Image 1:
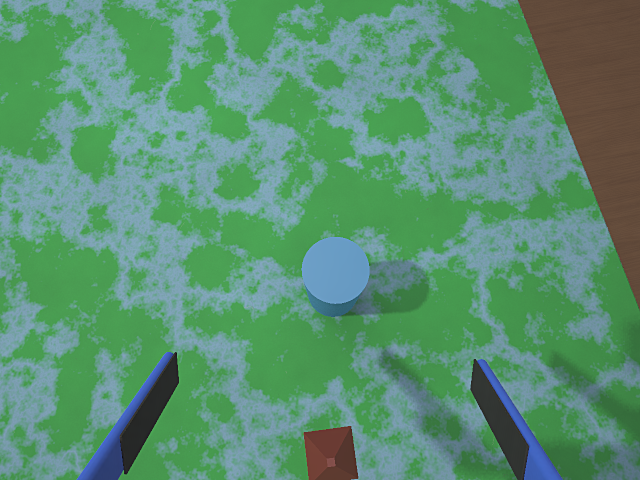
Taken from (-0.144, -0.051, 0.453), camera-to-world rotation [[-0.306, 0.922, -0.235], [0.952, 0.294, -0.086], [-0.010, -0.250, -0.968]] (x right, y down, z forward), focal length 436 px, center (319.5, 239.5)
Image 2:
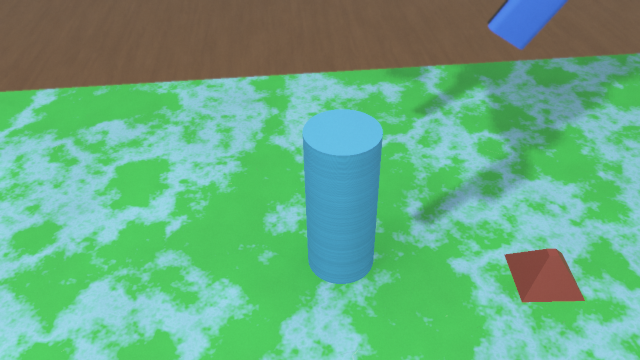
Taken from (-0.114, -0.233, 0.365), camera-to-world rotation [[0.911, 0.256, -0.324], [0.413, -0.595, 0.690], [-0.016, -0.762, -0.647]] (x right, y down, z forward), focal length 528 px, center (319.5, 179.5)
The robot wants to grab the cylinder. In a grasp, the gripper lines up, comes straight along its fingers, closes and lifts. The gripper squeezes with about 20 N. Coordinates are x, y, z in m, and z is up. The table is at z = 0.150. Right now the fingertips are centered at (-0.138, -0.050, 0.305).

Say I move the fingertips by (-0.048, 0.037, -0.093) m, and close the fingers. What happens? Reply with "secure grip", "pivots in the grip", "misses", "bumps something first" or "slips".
bumps something first

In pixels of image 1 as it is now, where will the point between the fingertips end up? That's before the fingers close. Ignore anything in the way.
(413, 299)
